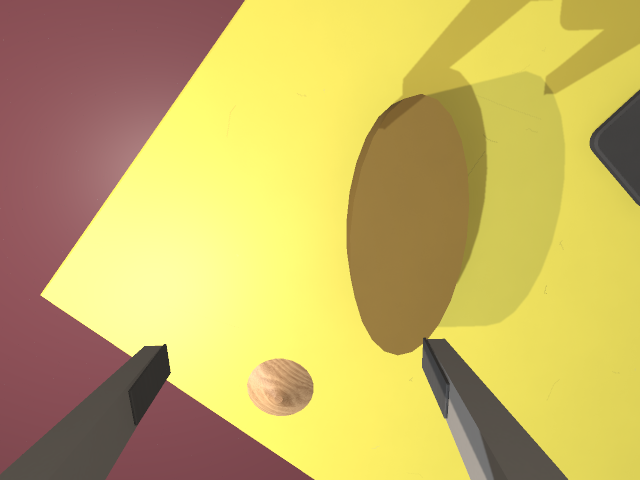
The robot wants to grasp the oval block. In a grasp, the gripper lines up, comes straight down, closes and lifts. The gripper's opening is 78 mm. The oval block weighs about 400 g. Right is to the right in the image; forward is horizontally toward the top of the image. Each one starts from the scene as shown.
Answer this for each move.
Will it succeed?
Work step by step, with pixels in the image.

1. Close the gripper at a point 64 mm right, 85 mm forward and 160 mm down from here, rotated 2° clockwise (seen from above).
Open fingertips: (347, 103) and (467, 105)
Their height above the table: 24 mm
Way in: clear.
The fingers overlap it by 17 mm from their tips.
They meet a corner or a slope.
That's too steep for friction to hold.
Answer: No

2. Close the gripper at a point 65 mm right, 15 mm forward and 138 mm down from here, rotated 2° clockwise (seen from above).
Open fingertips: (348, 215) and (469, 217)
Their height above the table: 45 mm
Way in: clear.
Between the pads: nothing. They close 5 mm short of it.
Answer: No
